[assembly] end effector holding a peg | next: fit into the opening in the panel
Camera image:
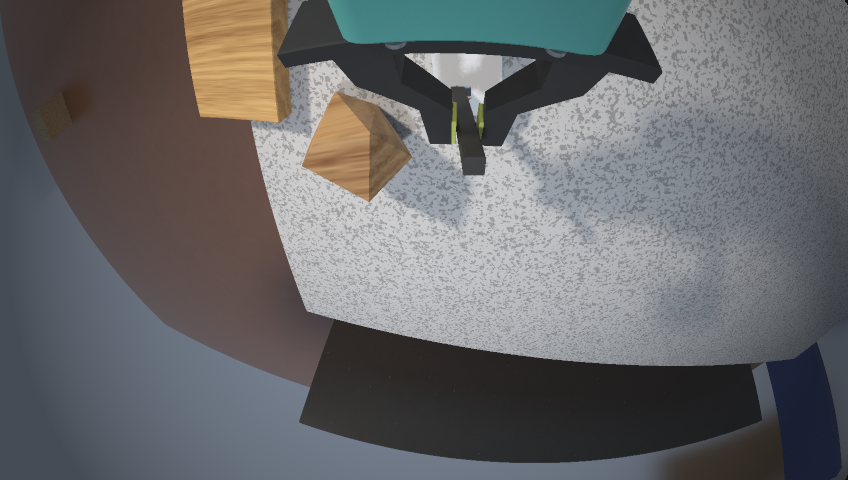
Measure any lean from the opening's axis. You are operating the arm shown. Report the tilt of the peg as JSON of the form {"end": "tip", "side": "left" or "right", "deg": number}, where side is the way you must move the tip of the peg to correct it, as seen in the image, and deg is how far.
{"end": "tip", "side": "right", "deg": 9}

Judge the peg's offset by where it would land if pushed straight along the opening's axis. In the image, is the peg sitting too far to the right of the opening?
No
